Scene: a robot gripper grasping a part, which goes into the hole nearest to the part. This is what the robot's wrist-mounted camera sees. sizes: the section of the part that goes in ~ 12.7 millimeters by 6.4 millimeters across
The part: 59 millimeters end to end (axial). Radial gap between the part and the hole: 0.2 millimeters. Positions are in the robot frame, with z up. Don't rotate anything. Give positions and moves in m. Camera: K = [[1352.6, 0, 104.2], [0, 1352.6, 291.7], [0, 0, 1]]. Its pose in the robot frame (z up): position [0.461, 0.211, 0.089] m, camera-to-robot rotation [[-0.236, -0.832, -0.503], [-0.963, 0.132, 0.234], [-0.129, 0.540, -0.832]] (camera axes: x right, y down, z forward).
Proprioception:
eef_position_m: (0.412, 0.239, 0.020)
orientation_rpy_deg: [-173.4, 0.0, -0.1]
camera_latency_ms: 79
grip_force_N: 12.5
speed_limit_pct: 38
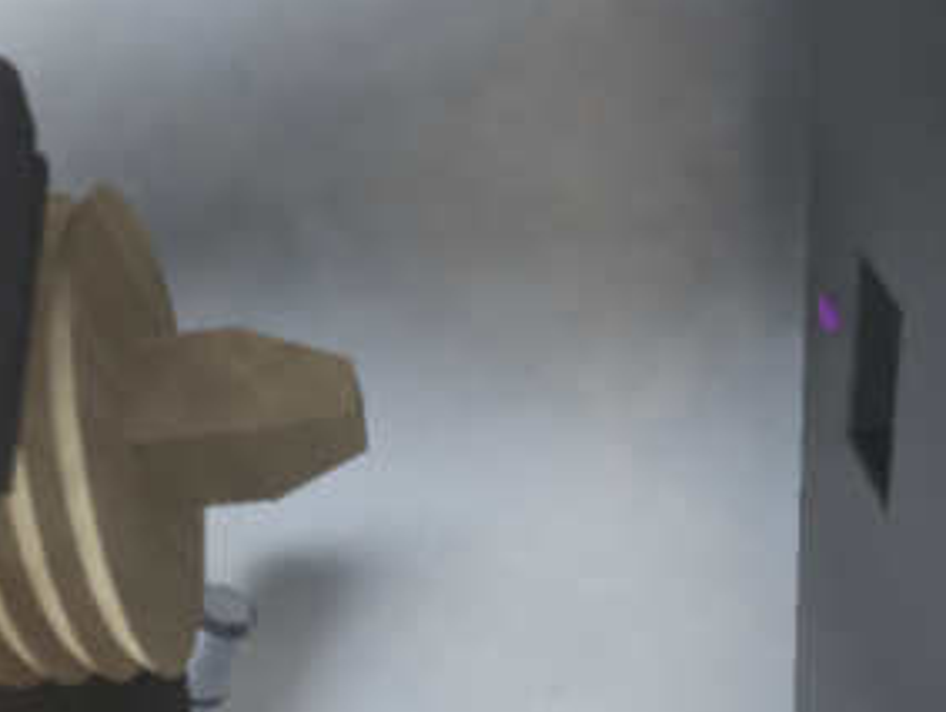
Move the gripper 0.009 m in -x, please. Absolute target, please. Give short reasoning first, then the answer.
Now at (0.412, 0.239, 0.020)
Move by (-0.009, 0.000, 0.000)
x: 0.412 - 0.009 = 0.403
y: 0.239 + 0.000 = 0.239
z: 0.020 + 0.000 = 0.020
Answer: (0.403, 0.239, 0.020)
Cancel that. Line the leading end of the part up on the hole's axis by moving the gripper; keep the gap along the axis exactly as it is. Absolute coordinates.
(0.411, 0.239, 0.021)
